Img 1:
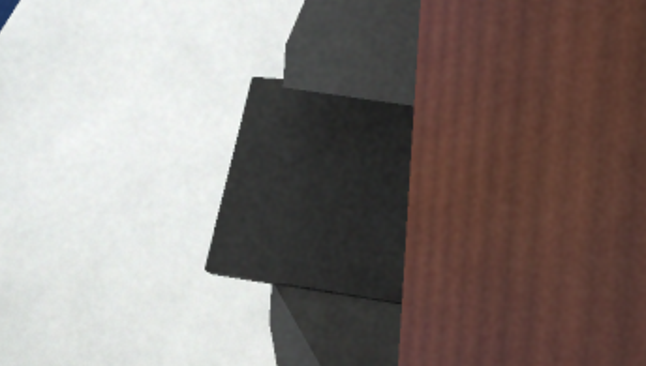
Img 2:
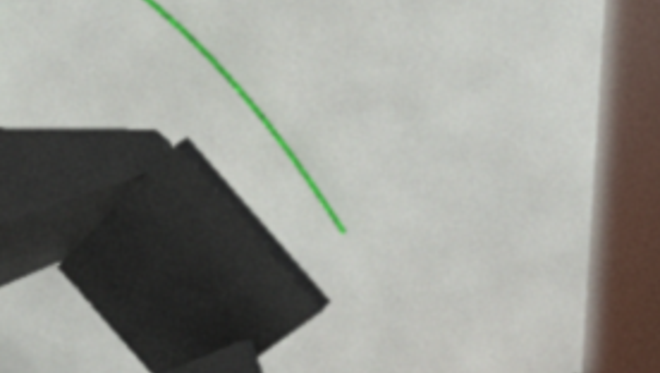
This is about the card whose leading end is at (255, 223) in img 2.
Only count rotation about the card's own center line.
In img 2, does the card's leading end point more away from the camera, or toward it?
Toward
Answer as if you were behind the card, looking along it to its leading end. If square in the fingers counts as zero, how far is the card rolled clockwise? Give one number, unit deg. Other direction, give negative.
23.8
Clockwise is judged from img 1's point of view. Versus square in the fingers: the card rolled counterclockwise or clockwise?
Clockwise
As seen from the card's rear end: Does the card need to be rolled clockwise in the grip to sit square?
No
